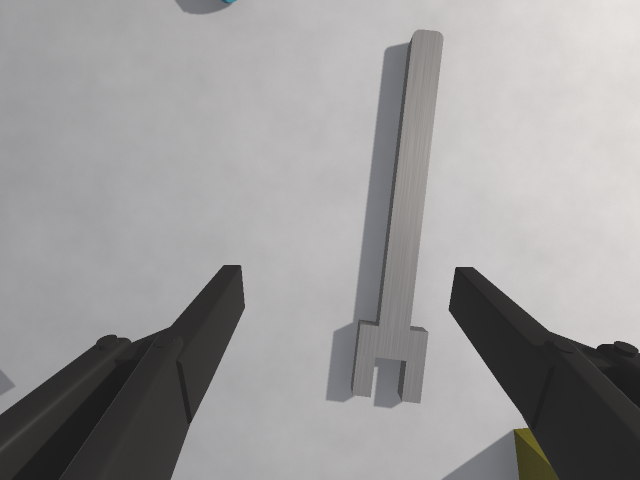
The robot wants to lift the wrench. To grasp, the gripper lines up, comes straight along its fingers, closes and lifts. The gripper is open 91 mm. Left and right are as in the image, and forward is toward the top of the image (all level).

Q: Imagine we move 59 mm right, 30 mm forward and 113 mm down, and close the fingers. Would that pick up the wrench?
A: Yes

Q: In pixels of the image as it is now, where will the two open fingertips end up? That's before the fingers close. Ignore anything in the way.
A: [353, 229] and [466, 230]

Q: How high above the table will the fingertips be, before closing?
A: 7 mm

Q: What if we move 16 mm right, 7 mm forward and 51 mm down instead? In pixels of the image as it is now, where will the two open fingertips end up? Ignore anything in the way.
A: [291, 263] and [443, 265]

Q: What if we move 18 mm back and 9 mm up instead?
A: [237, 334] and [460, 337]

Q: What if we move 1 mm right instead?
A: [246, 287] and [455, 289]

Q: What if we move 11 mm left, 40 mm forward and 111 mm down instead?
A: [265, 217] and [379, 218]

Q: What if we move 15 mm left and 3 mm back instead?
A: [208, 295] and [416, 297]

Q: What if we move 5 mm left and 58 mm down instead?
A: [259, 273] and [405, 275]

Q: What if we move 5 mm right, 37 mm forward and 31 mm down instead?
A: [268, 209] and [437, 210]
